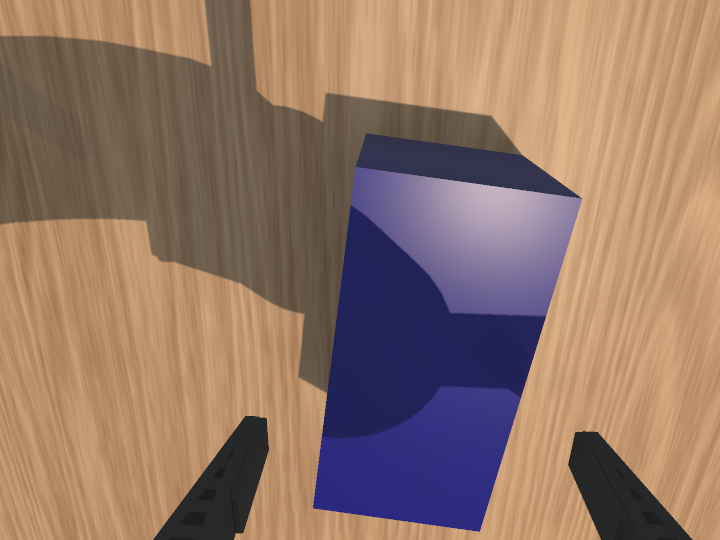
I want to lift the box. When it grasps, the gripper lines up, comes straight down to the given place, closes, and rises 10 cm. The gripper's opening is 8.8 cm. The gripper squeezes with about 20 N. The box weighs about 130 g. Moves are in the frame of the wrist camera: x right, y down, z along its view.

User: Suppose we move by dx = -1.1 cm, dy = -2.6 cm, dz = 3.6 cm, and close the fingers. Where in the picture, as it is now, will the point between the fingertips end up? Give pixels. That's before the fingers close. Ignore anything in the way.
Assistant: [375, 335]

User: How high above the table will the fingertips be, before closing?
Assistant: 4.1 cm

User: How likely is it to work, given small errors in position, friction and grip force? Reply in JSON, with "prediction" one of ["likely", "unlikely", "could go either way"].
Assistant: {"prediction": "unlikely"}

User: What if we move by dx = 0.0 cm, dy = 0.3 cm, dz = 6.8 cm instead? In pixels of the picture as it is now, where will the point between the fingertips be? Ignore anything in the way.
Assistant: [399, 394]

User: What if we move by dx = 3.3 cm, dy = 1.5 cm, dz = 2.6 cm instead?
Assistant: [503, 457]

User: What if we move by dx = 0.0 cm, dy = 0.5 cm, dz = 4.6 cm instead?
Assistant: [403, 413]

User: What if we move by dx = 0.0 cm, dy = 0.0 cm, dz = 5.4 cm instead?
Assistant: [402, 394]

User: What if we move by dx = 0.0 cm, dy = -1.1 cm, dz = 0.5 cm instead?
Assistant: [415, 397]

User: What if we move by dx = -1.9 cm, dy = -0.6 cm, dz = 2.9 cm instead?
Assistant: [353, 396]

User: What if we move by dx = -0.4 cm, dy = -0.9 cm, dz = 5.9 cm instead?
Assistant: [391, 370]

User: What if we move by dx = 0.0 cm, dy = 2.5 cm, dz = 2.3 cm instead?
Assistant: [409, 489]
